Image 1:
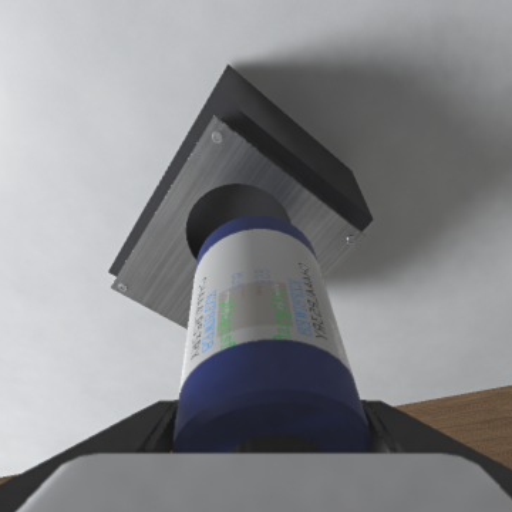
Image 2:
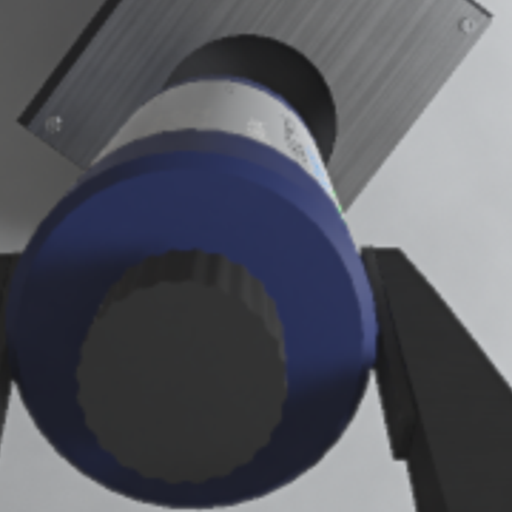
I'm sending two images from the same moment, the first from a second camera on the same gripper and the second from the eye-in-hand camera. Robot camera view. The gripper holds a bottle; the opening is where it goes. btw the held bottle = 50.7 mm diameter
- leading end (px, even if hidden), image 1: (257, 270)
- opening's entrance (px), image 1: (239, 237)
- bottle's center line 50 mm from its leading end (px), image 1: (263, 348)
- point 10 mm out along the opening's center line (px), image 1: (238, 246)
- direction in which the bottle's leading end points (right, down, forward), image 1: [-0.07, -0.65, 0.76]
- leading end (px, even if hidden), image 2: (216, 175)
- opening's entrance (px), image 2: (246, 125)
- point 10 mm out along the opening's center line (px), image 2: (248, 131)
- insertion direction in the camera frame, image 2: [-0.04, -0.09, 1.00]
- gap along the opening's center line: 4.12 cm
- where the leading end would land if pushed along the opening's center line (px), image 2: (212, 143)
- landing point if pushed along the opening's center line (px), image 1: (259, 227)

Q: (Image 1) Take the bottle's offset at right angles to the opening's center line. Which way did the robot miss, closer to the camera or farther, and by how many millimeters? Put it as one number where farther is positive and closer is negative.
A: -6.4 mm

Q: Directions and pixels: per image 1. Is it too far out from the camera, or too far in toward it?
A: Too far in toward the camera, 6.4 mm.

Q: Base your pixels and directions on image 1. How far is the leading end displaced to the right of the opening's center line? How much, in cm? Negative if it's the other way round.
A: +0.93

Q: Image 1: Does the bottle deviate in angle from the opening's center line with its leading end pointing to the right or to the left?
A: left

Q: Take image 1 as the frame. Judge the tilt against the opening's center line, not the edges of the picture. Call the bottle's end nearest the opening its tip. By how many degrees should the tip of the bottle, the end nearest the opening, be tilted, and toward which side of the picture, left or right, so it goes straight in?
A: 4° to the right

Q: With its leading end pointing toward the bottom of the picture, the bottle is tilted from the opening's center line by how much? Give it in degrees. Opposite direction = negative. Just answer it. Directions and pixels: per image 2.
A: 0
